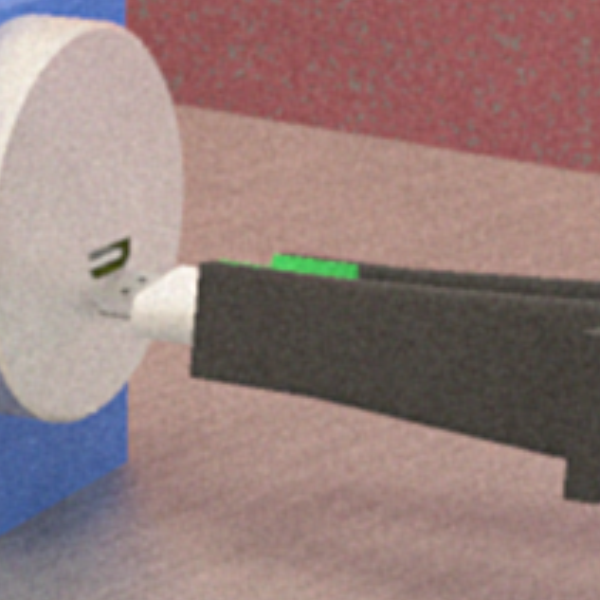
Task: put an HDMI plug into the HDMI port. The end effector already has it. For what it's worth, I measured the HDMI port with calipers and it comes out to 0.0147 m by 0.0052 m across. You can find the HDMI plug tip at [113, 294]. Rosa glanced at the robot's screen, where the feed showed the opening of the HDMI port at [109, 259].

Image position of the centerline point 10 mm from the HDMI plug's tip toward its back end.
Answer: [163, 301]

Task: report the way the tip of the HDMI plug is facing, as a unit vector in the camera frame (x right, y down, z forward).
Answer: [-0.90, -0.15, 0.40]

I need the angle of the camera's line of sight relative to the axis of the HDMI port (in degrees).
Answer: 62

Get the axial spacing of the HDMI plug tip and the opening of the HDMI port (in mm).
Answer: 0.4

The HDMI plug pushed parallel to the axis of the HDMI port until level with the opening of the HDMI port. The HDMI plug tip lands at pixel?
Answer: [111, 294]

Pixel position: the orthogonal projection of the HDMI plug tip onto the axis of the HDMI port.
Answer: [111, 259]
